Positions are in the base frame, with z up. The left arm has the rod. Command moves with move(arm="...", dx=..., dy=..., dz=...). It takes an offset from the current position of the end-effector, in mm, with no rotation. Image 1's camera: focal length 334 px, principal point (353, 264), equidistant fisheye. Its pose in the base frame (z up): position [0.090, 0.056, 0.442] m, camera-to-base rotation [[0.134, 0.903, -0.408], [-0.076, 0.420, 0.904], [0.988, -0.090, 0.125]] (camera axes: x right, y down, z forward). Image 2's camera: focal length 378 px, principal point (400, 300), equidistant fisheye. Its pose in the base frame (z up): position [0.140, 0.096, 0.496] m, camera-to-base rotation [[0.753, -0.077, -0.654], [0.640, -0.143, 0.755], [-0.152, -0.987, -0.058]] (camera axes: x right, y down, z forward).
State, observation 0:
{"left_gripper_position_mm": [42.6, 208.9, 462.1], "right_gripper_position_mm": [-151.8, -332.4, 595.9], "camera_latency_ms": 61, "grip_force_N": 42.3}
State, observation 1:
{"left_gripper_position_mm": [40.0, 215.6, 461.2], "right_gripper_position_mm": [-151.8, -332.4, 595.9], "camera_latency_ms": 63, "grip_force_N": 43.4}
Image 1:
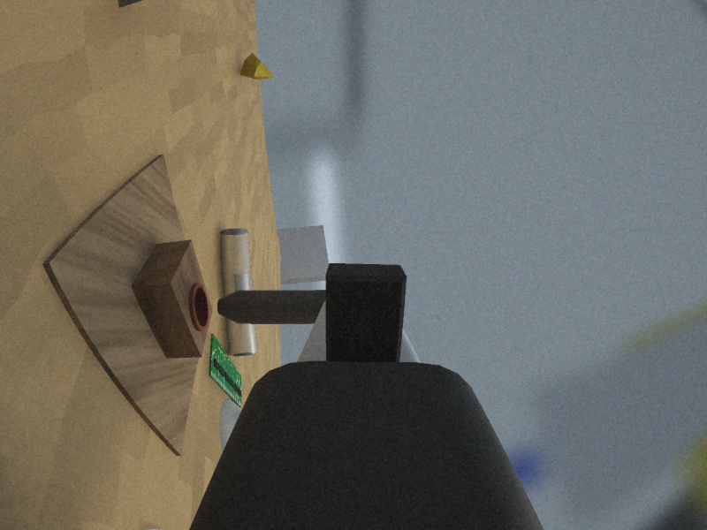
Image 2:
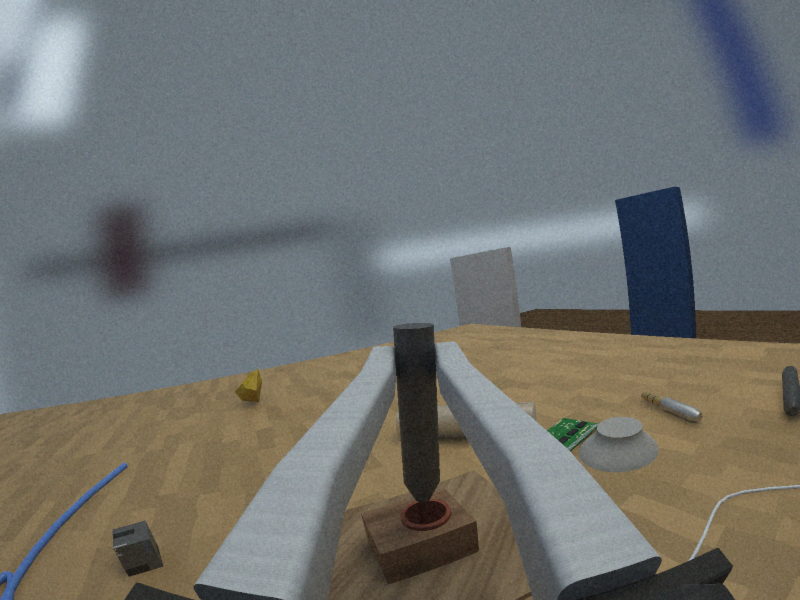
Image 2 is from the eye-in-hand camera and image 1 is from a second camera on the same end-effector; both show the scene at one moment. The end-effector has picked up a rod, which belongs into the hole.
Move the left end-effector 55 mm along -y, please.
move(arm="left", dx=0.0, dy=-55.0, dz=0.0)

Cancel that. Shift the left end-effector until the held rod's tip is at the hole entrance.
move(arm="left", dx=-1.1, dy=1.6, dz=-10.0)
